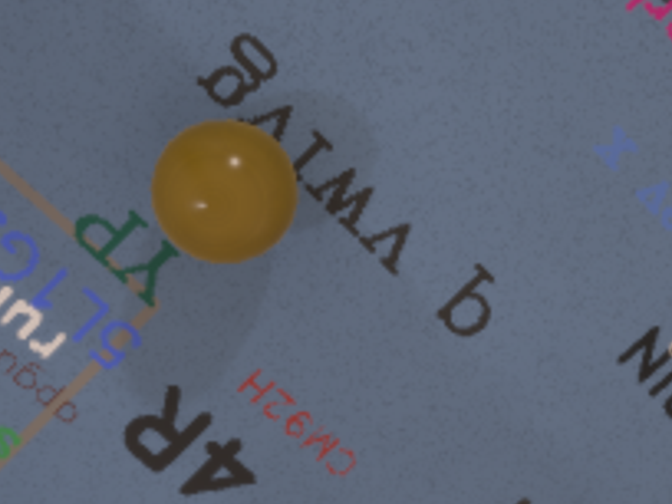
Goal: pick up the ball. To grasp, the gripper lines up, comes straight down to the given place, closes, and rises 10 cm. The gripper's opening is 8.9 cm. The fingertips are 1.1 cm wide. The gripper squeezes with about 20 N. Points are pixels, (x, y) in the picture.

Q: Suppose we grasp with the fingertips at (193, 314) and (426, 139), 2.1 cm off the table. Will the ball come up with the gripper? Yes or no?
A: No
